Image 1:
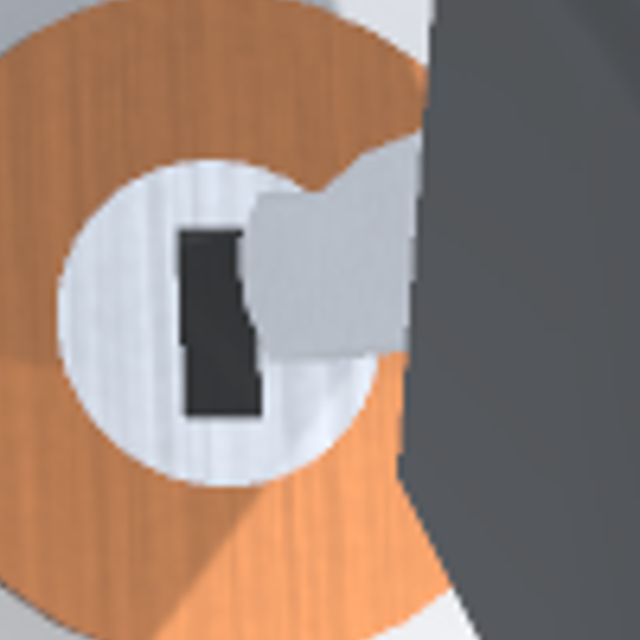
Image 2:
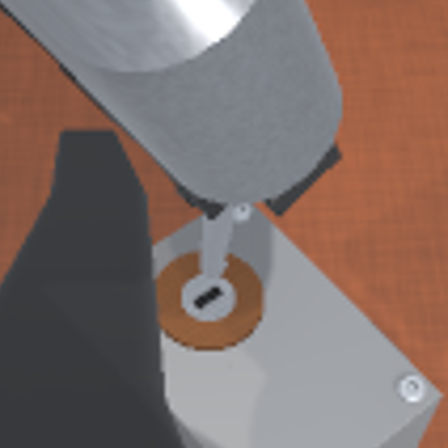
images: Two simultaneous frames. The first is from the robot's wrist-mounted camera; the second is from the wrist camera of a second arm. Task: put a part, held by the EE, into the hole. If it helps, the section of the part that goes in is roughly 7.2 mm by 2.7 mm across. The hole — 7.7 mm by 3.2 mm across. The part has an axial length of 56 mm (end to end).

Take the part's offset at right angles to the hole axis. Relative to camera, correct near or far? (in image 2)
Near

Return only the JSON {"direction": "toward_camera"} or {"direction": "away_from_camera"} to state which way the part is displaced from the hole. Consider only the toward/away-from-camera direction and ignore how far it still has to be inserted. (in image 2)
{"direction": "away_from_camera"}

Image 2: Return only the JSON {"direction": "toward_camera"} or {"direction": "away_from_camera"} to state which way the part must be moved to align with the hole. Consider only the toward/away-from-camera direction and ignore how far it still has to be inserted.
{"direction": "toward_camera"}

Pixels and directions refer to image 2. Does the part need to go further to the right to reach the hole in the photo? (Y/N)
N

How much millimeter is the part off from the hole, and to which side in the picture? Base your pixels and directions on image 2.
1.1 mm to the right
